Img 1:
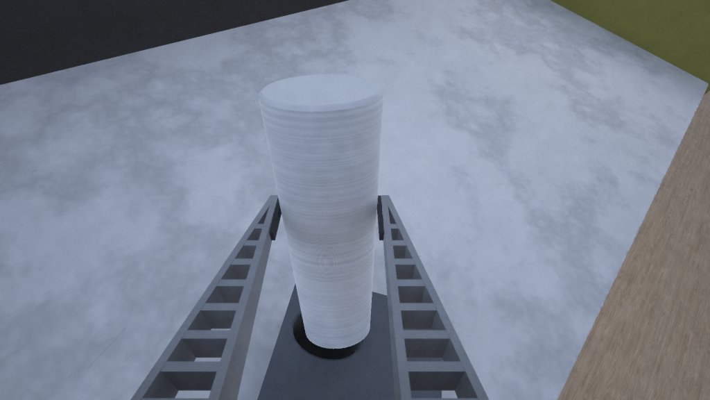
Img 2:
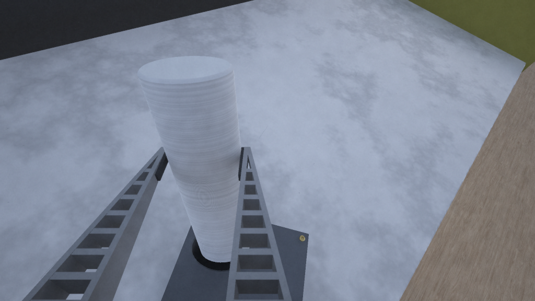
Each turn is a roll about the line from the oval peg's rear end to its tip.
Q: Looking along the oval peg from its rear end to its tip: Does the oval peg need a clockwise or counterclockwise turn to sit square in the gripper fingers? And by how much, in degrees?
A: Clockwise, 5 degrees
